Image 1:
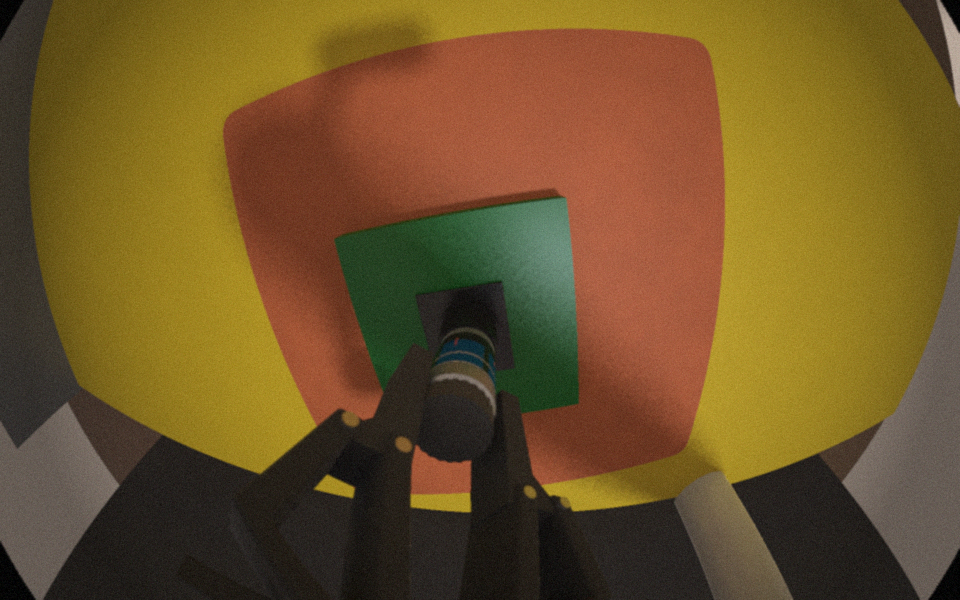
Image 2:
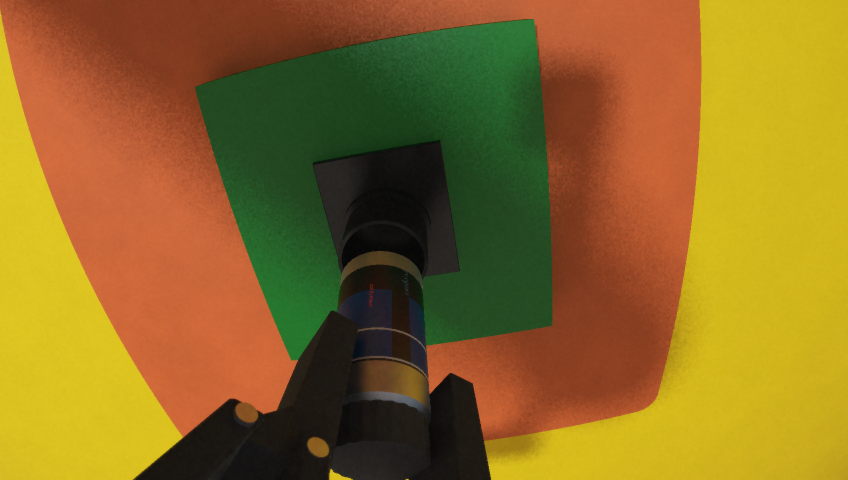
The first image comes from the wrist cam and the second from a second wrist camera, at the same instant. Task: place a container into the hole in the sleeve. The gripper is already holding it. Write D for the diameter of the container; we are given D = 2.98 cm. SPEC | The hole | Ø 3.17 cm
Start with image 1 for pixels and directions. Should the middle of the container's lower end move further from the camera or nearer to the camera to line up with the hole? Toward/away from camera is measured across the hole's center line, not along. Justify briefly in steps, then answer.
Image 1: leading end at (466, 353), hole at (467, 352)
Image 2: leading end at (381, 278), hole at (382, 261)
Let g be the gap along the axis, d the offset away from image 1's camera, and s the offset to the right in image 1
s ≈ -0.1 mm
In image 1 it looks 0.7 mm out along the axis: 0.52 g + 0.86 d = 0.7
In image 2 it looks 6.4 mm out along the axis: 0.51 g - 0.86 d + 0.05 s = 6.4
Solving: g = 6.9 mm, d = -3.4 mm
=> Further

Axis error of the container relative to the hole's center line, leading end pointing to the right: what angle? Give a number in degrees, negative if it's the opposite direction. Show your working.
Leading end at (466, 353)
50 mm back along its center line: (457, 398)
If it were straight, that would be at (461, 416)
The difference has a component of 5.9 px to the left
At about 2.52 px/mm, that's 5.9 / 2.52 = 2.3 mm
Its back end leans asin(2.3 / 50) = 3° that way, so its leading end points to the right
=> 3

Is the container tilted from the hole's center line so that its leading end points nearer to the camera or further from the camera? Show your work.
Leading end at (466, 353)
50 mm back along its center line: (457, 398)
If it were straight, that would be at (461, 416)
The difference has a component of 16.6 px nearer to the camera
At about 1.87 px/mm, that's 16.6 / 1.87 = 8.9 mm
Its back end leans asin(8.9 / 50) = 10° that way, so its leading end points further from the camera
=> Further

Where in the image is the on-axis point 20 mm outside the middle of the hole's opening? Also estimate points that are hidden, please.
(465, 372)

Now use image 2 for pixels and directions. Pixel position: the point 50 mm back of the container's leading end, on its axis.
(378, 393)

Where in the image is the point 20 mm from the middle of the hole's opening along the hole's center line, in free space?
(379, 291)

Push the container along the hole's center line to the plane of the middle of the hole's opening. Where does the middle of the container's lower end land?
(382, 269)

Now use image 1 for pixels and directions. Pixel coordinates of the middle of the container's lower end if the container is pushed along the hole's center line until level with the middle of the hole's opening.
(467, 346)
